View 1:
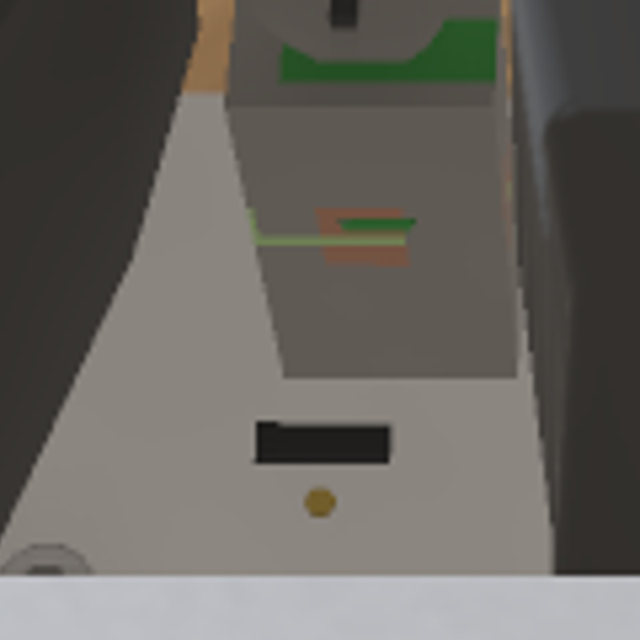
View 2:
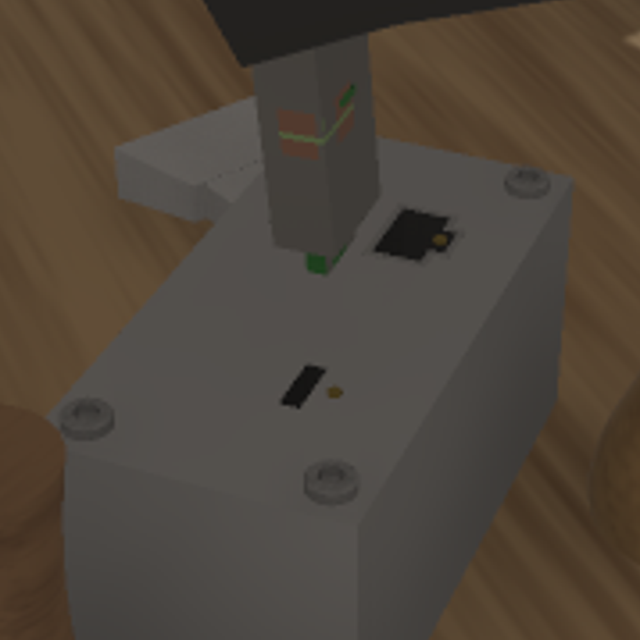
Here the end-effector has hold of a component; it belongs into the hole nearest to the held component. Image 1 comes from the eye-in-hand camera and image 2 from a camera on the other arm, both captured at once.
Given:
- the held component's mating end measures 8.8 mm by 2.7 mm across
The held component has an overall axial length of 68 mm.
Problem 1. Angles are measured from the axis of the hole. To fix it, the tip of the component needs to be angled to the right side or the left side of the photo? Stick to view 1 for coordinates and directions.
It needs to be angled to the left side.

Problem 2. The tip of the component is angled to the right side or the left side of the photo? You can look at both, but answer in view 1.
It is angled to the right side.

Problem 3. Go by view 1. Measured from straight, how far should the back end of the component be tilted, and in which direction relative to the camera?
3.7°, toward the camera

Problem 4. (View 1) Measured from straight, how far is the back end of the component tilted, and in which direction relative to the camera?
3.7°, away from the camera

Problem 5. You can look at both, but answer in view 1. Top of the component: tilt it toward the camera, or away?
Toward

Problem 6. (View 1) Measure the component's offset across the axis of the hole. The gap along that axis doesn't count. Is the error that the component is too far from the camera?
No

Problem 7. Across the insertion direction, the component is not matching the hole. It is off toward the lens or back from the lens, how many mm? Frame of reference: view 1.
Toward the lens, 2.1 mm.

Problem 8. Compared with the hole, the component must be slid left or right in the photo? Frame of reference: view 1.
Left

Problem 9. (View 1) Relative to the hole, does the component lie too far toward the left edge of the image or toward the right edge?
It lies too far toward the right edge.

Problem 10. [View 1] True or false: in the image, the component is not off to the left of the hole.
True
